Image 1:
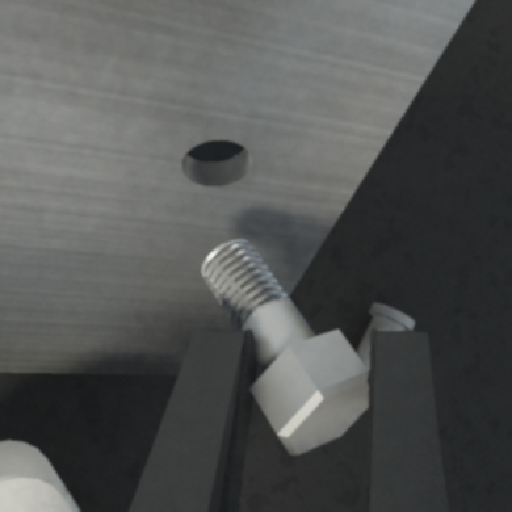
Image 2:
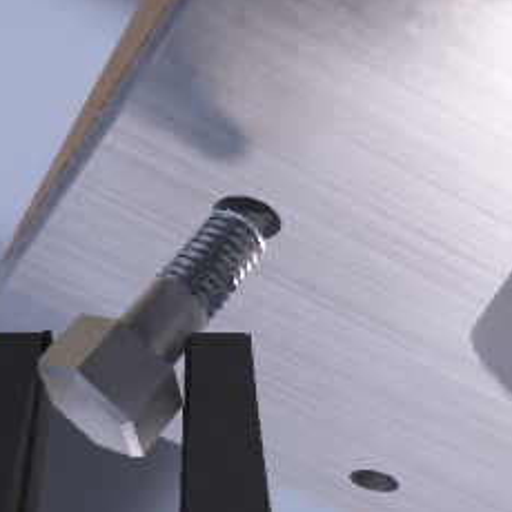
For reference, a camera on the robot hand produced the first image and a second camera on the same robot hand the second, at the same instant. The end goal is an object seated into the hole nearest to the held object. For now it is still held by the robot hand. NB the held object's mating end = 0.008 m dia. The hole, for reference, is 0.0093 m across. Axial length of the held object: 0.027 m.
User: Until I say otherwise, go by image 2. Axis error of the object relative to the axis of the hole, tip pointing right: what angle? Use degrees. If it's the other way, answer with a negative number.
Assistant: 21
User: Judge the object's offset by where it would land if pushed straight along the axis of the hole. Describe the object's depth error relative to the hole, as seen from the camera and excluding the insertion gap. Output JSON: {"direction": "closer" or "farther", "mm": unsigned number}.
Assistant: {"direction": "closer", "mm": 9.5}
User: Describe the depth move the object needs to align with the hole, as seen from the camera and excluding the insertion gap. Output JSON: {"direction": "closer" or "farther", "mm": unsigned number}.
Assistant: {"direction": "farther", "mm": 9.5}
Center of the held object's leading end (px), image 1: [227, 259]
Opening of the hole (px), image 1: [217, 164]
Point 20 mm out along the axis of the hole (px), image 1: [230, 287]
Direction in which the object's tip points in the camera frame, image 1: [-0.57, -0.62, 0.54]
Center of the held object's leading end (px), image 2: [239, 232]
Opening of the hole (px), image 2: [246, 218]
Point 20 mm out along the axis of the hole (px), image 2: [209, 352]
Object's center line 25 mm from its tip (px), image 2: [100, 395]
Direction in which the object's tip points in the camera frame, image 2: [0.57, -0.61, 0.55]
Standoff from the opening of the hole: 9.0 mm
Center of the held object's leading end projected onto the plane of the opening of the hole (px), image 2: [255, 174]
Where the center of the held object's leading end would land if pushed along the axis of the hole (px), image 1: [221, 208]
